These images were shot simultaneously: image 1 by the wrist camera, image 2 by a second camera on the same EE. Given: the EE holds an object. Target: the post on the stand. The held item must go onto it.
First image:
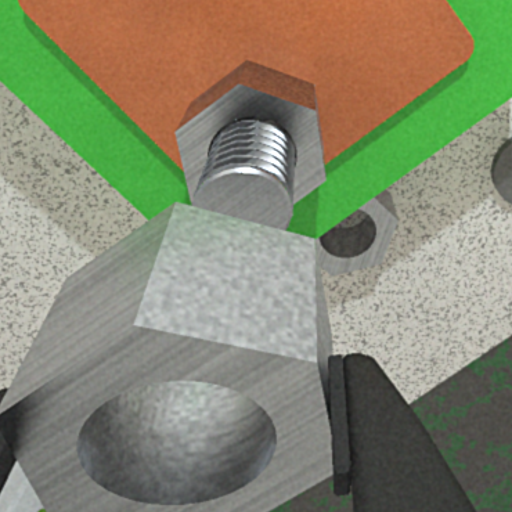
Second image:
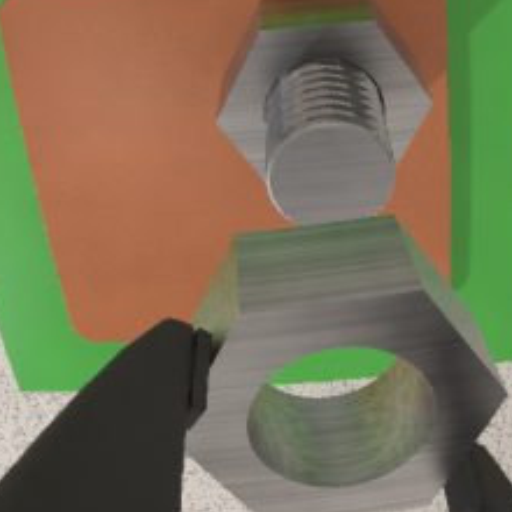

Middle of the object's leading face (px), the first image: (207, 307)
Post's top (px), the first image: (241, 213)
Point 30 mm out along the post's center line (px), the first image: (221, 317)
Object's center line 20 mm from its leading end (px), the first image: (180, 443)
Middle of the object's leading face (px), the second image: (325, 334)
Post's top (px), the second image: (331, 180)
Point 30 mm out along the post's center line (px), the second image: (341, 284)
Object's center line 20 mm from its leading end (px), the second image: (342, 420)
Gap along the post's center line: 34.5 mm
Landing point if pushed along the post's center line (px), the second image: (316, 209)
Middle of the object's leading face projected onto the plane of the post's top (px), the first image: (235, 189)
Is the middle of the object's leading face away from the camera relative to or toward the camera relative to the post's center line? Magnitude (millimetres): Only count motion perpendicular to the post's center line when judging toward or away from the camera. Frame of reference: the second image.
Away, 5.9 mm
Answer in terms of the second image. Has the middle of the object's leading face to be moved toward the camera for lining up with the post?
Yes
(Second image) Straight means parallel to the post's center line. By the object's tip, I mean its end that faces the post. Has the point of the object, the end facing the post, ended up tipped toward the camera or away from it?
Away from it
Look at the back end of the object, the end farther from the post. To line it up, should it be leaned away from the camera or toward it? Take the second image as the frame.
Away
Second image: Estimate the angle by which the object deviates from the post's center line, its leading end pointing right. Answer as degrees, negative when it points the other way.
-4.4
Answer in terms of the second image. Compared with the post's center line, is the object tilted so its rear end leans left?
No
